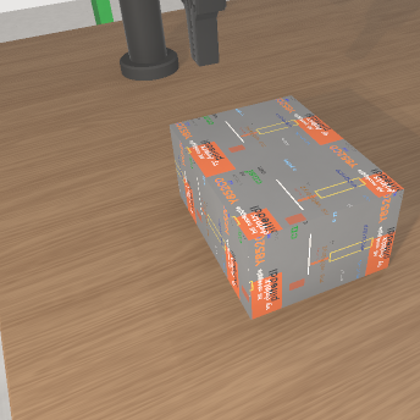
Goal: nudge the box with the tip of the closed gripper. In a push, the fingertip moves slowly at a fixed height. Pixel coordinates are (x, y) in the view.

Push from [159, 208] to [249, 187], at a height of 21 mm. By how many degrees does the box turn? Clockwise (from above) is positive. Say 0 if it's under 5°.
20
